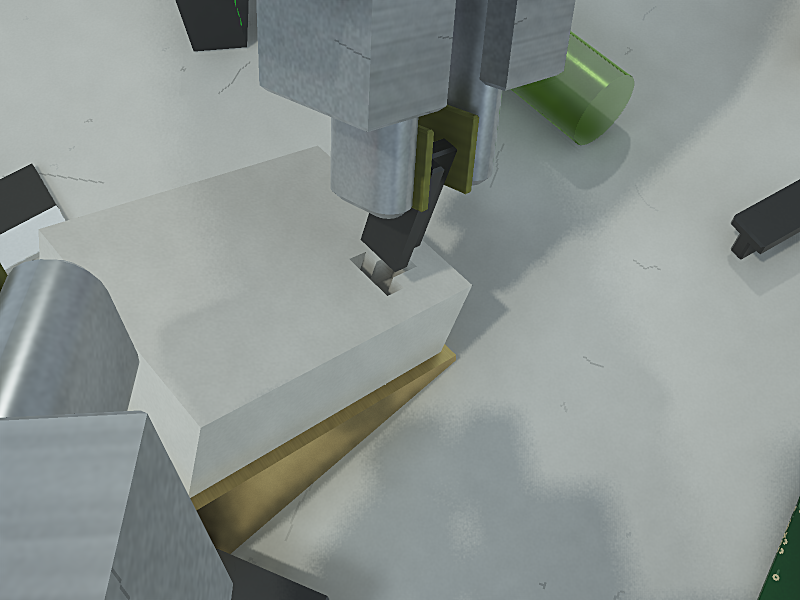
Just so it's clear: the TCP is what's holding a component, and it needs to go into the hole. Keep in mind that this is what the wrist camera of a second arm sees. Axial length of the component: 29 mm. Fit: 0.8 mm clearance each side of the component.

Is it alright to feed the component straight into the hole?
Yes. It's lined up and straight, so push it straight in.

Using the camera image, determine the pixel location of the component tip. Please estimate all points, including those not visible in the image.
(395, 249)

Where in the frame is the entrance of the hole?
(388, 267)

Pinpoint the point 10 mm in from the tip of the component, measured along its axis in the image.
(407, 216)

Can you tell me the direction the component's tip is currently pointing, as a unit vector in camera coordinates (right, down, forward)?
[-0.27, 0.69, 0.67]

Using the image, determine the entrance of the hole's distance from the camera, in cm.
19.0 cm

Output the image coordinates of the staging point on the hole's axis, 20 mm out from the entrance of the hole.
(412, 202)

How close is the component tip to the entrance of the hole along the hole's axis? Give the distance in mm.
5.8 mm

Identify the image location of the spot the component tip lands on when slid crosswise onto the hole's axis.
(395, 249)

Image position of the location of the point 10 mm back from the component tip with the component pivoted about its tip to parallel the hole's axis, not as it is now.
(407, 216)
